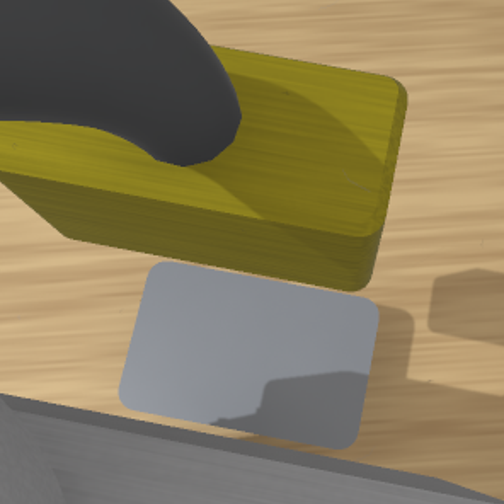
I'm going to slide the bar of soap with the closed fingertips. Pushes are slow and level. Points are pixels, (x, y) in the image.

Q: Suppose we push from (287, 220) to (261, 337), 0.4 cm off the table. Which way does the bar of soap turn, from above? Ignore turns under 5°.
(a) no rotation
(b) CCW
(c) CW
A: a
